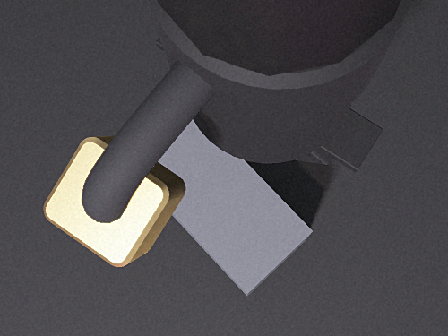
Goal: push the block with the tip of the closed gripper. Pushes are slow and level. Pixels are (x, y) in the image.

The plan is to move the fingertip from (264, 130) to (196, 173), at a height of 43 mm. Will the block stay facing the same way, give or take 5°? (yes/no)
no
